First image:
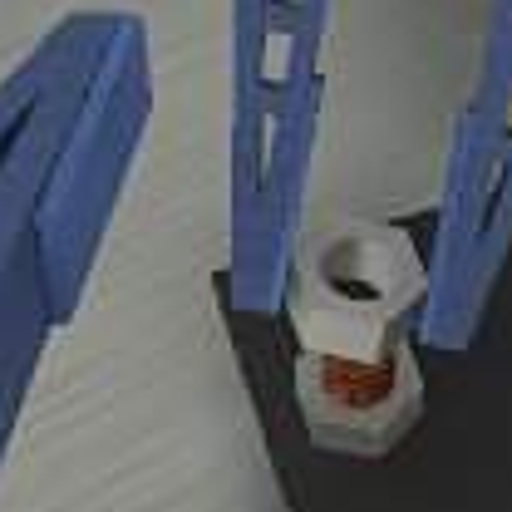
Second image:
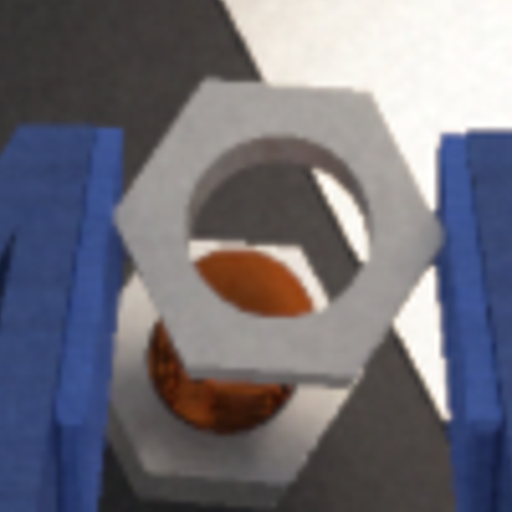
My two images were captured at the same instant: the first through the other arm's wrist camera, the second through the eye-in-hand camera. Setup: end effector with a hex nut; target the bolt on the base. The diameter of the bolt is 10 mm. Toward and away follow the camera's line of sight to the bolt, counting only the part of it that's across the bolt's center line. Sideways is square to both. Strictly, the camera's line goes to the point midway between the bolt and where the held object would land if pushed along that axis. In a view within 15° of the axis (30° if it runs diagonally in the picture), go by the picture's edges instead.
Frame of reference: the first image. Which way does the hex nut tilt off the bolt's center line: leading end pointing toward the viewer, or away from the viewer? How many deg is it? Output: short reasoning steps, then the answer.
If it were straight, the hex nut would be seen about 29° from end-on
It's seen about 38° from end-on
Its upper end leans 38 - 29 = 9° away from the viewer, so its leading end points toward the viewer
Final answer: 9° toward
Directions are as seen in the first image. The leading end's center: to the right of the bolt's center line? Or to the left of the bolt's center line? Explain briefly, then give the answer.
Leading end at (350, 308), bolt at (359, 341)
Gap along the axis ≈ 11.1 mm
Pushed straight on, it lands at (350, 349)
Its miss has a component of 9.0 px to the left
Scale that way ≈ 7.42 px/mm
Offset = 9.0 / 7.42 = 1.2 mm
Final answer: Left
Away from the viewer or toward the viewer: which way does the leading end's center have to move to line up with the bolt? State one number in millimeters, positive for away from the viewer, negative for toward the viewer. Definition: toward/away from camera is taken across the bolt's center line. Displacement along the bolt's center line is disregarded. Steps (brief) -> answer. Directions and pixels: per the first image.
The first image: leading end at (350, 308), bolt at (359, 341)
The second image: leading end at (278, 247), bolt at (239, 319)
Let g be the gap along the axis, d the offset away from the first image's camera, and s the offset to the right in the first image
s ≈ -1.2 mm
In the first image it looks 4.2 mm out along the axis: 0.47 g + 0.88 d = 4.2
In the second image it looks 4.7 mm out along the axis: 0.29 g - 0.84 d - 0.46 s = 4.7
Solving: g = 11.0 mm, d = -1.1 mm
Final answer: 1.1
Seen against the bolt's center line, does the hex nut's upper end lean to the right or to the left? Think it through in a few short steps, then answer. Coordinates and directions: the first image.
Leading end at (350, 308)
10 mm back along its center line: (361, 261)
If it were straight, that would be at (350, 270)
The difference has a component of 11.2 px to the right
At about 7.94 px/mm, that's 11.2 / 7.94 = 1.4 mm
Its upper end leans asin(1.4 / 10) = 8° that way, so its leading end points to the left
Final answer: Right
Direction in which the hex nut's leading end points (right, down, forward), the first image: [-0.15, 0.70, 0.69]
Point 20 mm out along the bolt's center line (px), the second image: (279, 221)
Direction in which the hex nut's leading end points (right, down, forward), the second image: [0.08, 0.18, 0.98]
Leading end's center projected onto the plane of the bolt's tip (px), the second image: (256, 300)
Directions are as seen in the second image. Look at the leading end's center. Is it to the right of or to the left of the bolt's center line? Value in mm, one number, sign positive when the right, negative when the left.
0.5
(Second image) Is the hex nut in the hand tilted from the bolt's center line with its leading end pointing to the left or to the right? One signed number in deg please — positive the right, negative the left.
3
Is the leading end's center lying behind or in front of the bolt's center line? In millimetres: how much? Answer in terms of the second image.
1.6 mm behind
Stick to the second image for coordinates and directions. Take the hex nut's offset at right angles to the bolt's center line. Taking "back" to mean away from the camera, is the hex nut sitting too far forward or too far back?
too far back
